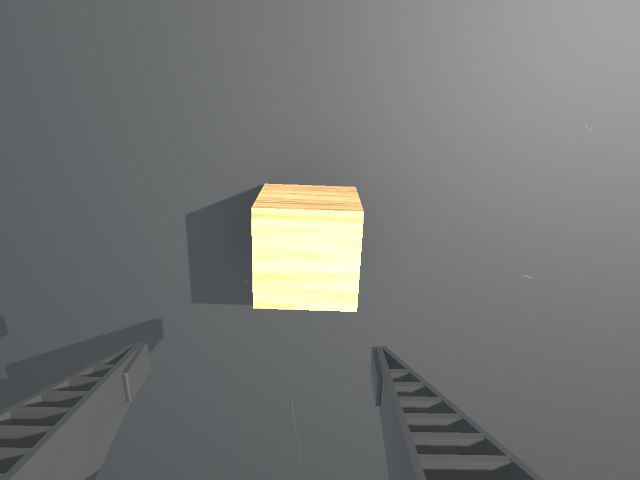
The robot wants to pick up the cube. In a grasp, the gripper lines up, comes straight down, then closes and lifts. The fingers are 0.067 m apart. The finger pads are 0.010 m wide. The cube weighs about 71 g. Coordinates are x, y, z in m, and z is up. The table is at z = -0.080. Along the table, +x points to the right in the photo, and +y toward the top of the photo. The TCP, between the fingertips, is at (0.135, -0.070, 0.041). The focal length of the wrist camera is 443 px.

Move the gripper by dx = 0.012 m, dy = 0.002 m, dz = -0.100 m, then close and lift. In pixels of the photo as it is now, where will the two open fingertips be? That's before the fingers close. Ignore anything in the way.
(243, 239) and (374, 242)

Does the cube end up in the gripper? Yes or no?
Yes

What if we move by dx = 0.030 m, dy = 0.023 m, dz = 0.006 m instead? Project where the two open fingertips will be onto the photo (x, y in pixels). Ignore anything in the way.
(238, 298) and (485, 302)

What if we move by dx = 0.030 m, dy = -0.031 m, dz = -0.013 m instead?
(260, 410) and (449, 413)

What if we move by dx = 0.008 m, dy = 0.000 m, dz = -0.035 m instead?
(203, 301) and (380, 304)
